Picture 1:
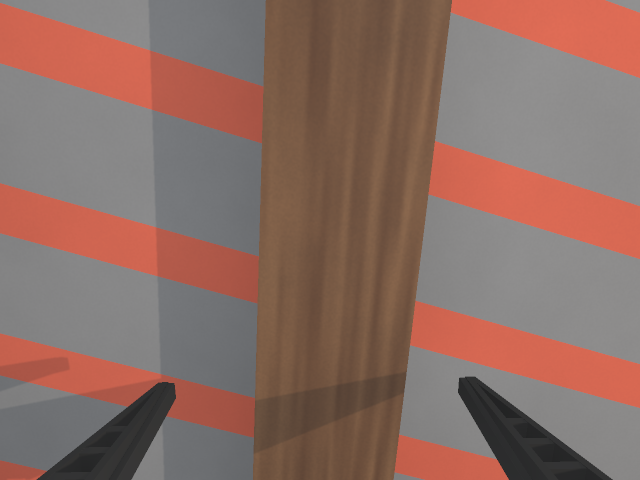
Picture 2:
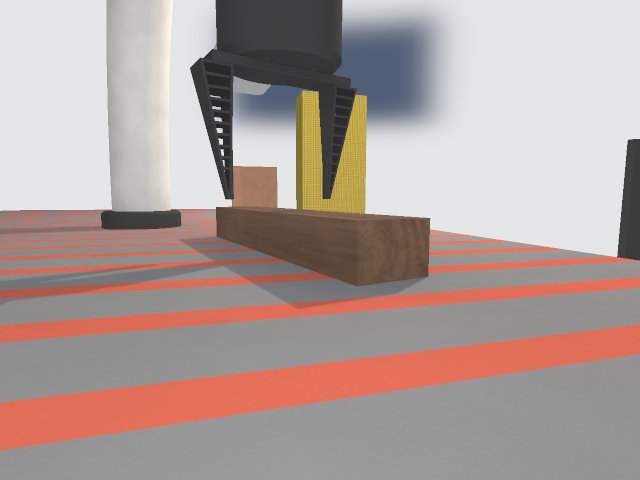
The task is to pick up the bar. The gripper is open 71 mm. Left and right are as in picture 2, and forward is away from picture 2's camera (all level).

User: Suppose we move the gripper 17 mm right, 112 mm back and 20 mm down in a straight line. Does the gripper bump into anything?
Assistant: Yes
